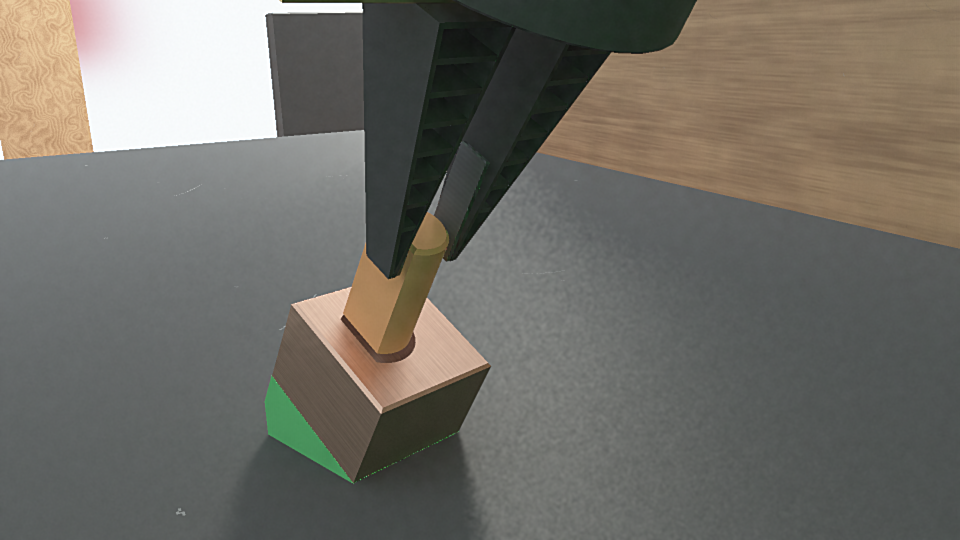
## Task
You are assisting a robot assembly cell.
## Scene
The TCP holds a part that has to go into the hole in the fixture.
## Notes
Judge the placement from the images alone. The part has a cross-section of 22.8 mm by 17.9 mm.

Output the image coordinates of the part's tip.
x=375, y=330
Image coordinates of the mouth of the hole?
x=377, y=333
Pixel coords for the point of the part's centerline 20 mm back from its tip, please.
x=391, y=283
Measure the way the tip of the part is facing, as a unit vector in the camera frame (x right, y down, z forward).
[-0.33, 0.75, 0.58]
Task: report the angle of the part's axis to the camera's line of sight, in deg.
48.0°
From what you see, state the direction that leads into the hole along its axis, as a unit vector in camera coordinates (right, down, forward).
[-0.33, 0.75, 0.58]
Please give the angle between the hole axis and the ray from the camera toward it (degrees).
47.9°
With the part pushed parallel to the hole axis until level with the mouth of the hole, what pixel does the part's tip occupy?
x=374, y=332
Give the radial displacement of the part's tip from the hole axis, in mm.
1.1 mm
